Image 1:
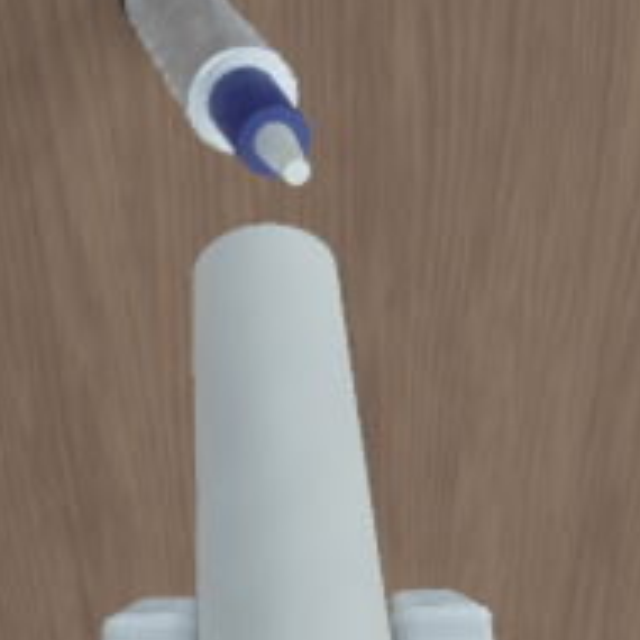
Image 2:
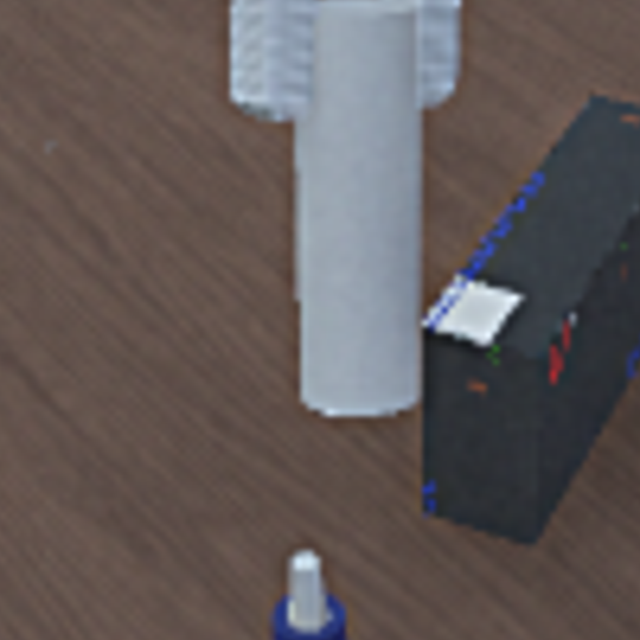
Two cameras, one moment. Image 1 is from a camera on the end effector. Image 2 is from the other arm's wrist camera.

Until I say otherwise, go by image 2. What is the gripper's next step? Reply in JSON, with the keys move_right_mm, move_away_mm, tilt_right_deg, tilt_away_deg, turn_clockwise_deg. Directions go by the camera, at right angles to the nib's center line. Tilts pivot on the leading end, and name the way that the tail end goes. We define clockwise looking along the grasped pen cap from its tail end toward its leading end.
{"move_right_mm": -8.5, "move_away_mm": -6.4, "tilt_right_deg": -1, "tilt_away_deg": -20, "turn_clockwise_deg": 0}
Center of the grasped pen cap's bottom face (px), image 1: (264, 274)
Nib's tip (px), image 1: (297, 172)
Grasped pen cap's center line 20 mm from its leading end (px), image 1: (277, 426)
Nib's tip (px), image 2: (304, 561)
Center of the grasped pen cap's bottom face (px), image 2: (360, 397)
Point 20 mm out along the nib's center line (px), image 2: (297, 451)
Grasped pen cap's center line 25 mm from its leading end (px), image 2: (357, 210)
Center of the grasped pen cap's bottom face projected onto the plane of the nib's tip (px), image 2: (365, 525)
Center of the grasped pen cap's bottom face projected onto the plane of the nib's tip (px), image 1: (216, 189)
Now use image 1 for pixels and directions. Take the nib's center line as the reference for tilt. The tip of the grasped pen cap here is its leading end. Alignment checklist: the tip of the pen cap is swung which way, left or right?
right
